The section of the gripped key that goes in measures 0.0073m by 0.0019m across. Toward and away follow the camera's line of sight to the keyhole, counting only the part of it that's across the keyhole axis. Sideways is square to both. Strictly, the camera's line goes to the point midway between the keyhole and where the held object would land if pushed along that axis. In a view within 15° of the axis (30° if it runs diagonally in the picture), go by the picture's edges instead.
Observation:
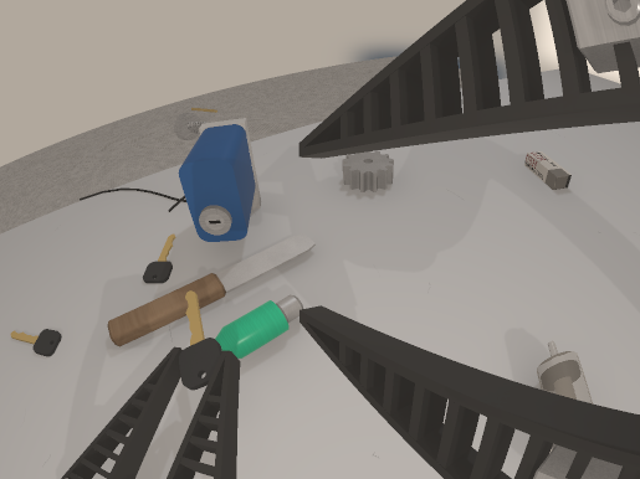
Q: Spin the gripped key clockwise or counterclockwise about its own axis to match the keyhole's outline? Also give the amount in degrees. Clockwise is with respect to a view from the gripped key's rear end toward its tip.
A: Can't tell exactly from this view: probably between 24 degrees clockwise and 11 degrees counterclockwise. A closer look or another angle would help.

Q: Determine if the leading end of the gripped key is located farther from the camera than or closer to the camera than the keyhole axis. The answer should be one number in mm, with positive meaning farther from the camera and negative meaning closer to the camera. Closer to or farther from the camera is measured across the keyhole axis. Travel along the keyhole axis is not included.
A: -2

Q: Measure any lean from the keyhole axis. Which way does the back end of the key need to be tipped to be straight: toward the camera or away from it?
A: The back end needs to be tipped away from the camera.

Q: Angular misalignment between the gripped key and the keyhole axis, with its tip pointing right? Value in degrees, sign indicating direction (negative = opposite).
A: -16

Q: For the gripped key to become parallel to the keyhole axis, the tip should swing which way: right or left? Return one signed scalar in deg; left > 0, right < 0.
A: -16

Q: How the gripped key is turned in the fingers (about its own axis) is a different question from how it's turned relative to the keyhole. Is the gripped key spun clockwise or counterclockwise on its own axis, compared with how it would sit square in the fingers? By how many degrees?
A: Unclear from this view: probably between 28 degrees clockwise and 6 degrees counterclockwise. A closer look or another angle would help.
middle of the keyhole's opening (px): (214, 222)
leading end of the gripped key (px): (189, 292)
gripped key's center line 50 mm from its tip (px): (203, 374)
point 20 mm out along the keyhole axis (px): (209, 241)
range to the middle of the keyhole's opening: 23.1 cm
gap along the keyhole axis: 65 mm
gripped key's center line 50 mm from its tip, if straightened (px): (168, 376)
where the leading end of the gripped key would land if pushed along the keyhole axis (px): (211, 218)
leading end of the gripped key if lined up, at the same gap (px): (193, 296)
